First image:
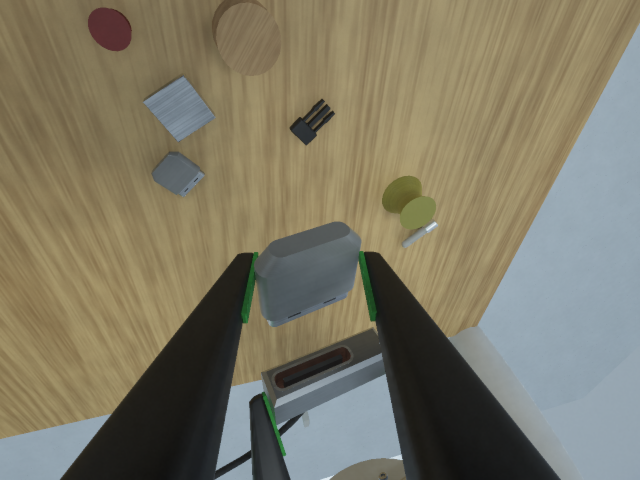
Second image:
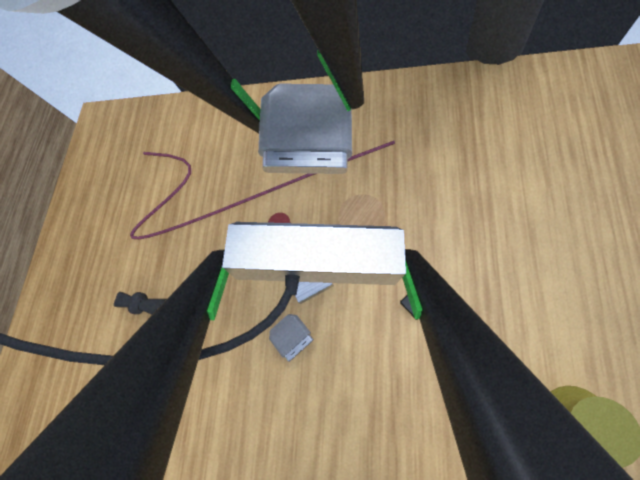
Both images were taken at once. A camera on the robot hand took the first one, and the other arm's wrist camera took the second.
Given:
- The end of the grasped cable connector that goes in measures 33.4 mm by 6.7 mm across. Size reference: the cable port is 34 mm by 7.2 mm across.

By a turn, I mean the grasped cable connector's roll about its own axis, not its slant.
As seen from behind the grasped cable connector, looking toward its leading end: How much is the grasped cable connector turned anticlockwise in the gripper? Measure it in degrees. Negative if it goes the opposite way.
26
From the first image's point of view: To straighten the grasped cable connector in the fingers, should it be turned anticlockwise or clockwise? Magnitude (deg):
26° clockwise
